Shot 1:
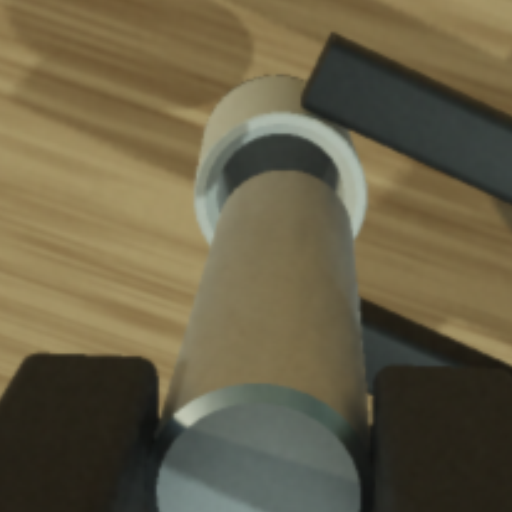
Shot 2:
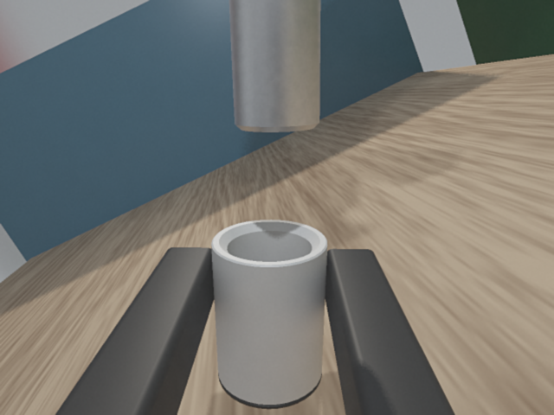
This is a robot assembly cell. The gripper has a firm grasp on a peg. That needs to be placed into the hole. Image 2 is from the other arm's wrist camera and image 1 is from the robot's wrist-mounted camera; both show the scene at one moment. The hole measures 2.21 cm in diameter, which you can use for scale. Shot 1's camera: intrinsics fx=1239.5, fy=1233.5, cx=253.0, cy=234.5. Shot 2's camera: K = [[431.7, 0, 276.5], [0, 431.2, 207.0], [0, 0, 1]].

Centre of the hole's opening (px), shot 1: (280, 198)
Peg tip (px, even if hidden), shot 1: (284, 233)
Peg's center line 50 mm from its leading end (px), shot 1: (271, 360)
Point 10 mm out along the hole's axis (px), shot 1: (281, 213)
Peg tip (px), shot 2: (277, 127)
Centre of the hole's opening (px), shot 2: (269, 239)
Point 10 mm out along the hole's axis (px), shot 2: (269, 202)
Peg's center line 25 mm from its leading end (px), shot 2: (275, 14)
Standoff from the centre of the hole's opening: 28.6 mm
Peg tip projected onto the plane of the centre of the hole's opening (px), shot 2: (277, 238)
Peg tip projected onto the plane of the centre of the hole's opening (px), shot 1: (280, 186)
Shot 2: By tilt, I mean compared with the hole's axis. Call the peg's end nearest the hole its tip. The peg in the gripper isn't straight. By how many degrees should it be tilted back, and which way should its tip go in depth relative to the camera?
3°, tip away from the camera
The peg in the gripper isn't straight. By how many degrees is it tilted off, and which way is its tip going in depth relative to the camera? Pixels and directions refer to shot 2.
3°, tip toward the camera
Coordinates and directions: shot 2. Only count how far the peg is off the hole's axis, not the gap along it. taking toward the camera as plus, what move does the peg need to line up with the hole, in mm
+0.8 mm
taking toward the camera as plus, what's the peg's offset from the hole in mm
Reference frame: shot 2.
-0.8 mm
